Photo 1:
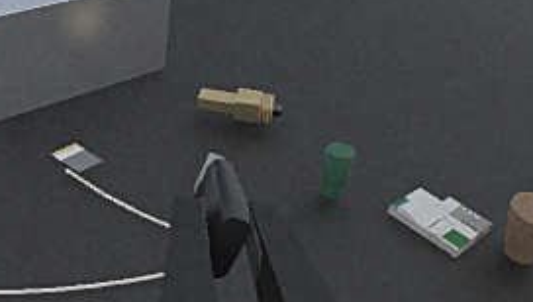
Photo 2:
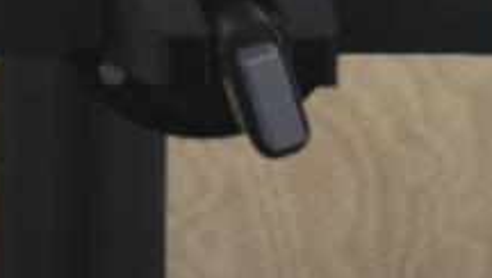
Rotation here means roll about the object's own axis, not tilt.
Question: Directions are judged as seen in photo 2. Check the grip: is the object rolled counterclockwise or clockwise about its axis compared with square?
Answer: counterclockwise
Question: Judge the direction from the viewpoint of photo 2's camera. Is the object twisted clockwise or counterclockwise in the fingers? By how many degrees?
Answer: 19 degrees counterclockwise
